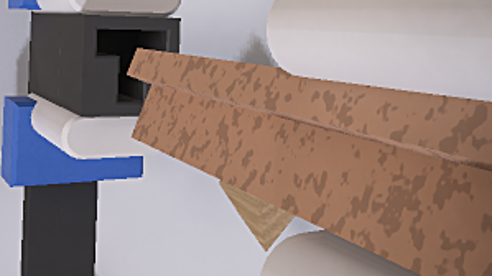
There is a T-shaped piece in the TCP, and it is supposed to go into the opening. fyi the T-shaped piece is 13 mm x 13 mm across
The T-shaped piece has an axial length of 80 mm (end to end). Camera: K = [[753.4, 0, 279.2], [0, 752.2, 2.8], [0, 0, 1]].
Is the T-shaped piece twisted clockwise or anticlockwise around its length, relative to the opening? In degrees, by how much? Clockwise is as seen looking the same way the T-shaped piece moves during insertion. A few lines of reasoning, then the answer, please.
Across its tip, its midline runs from (143, 136) to (170, 66)
Matched to the opening, that would run from (155, 138) to (158, 64)
So it's rolled about 21° clockwise
Final answer: Clockwise, 21°
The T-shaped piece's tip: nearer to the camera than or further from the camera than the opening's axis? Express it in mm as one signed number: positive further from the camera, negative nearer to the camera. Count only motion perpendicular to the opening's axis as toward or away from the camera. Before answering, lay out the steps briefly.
Tip at (157, 101), opening at (132, 65)
Gap along the axis ≈ 25.5 mm
Pushed straight in, it lands at (110, 87)
Its miss has a component of 14.9 px nearer to the camera
Scale that way ≈ 5.13 px/mm
Offset = 14.9 / 5.13 = 2.9 mm
Final answer: -2.9
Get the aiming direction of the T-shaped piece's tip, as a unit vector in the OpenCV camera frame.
[-0.48, 0.01, 0.88]
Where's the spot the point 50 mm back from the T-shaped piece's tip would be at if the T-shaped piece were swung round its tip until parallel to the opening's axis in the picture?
(327, 154)
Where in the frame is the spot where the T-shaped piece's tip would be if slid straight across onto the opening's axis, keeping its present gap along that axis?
(181, 75)
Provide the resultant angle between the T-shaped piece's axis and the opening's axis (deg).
0°
